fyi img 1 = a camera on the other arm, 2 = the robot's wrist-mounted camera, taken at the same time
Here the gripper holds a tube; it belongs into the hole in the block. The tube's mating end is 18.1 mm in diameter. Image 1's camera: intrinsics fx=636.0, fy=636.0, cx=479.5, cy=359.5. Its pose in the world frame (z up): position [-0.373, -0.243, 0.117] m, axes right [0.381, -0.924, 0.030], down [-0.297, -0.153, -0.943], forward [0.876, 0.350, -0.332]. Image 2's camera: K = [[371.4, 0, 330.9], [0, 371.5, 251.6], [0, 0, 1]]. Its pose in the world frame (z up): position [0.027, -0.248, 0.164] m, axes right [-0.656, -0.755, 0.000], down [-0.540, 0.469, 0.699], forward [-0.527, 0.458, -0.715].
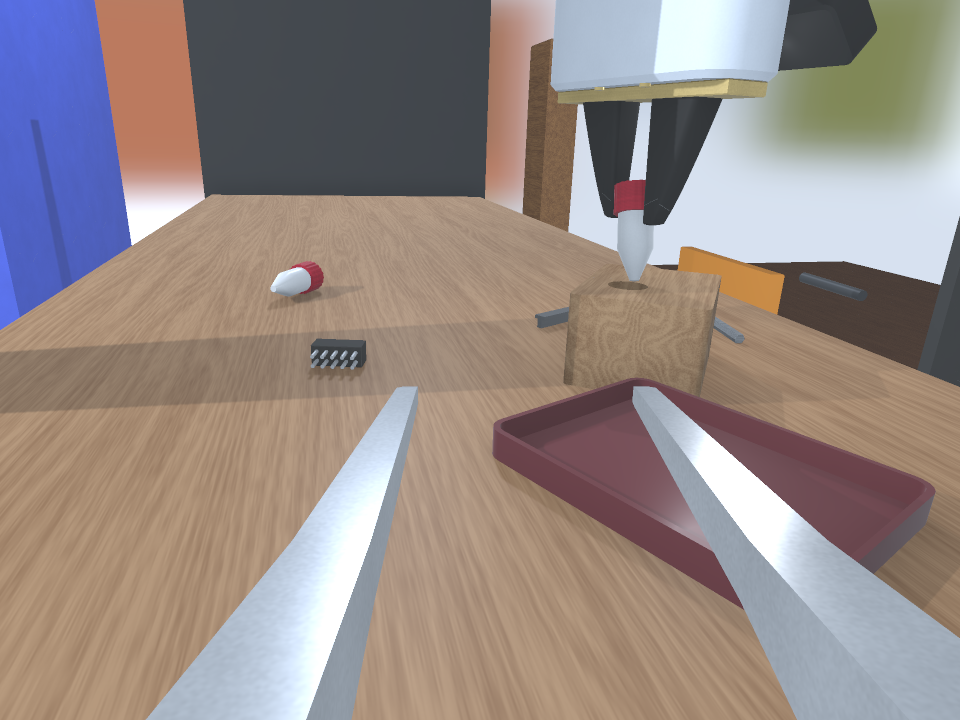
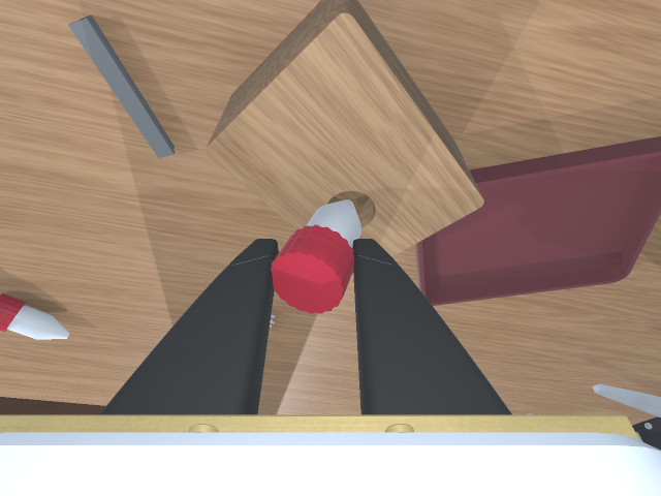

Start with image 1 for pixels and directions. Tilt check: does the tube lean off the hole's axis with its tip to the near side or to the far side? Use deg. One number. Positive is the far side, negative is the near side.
-18
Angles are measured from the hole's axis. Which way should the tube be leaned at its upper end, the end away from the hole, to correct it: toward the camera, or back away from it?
Toward the camera
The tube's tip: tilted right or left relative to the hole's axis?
right
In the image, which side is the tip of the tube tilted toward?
Right
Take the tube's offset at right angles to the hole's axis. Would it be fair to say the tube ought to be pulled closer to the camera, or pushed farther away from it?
pulled
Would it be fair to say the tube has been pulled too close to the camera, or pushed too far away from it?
pushed
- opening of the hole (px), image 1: (627, 285)
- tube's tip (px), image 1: (634, 280)
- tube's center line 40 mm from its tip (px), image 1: (636, 202)
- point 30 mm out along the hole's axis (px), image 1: (634, 226)
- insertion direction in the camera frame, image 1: [-0.03, 0.94, 0.33]
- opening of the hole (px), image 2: (350, 211)
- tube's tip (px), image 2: (348, 204)
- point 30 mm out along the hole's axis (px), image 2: (353, 266)
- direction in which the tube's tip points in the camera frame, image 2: [0.28, -0.57, 0.77]
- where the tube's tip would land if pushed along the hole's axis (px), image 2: (347, 201)
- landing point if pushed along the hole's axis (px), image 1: (633, 284)
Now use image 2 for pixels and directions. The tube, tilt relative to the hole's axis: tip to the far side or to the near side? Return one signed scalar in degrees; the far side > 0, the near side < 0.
9
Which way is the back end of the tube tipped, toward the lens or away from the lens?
Toward the lens
